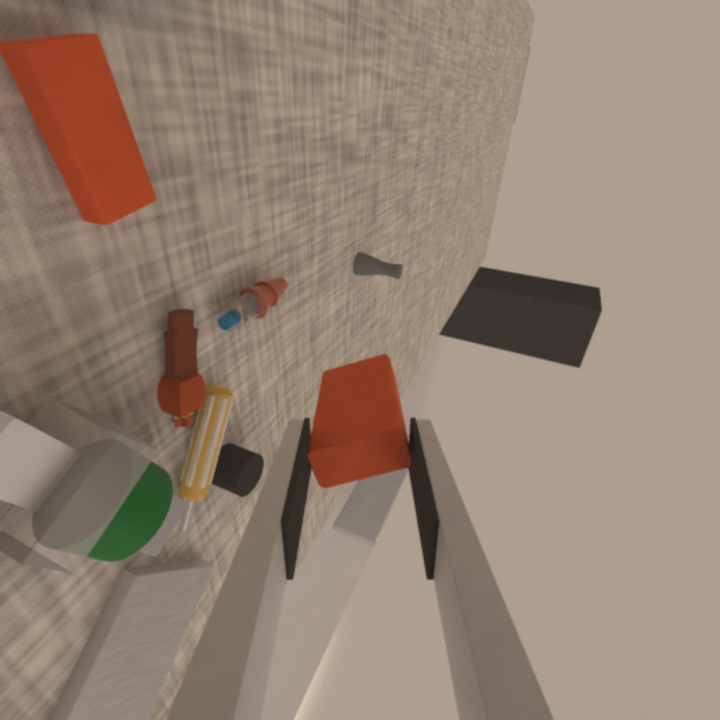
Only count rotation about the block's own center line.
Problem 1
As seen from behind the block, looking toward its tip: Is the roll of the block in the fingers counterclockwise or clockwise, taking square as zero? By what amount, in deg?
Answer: Counterclockwise, 17°
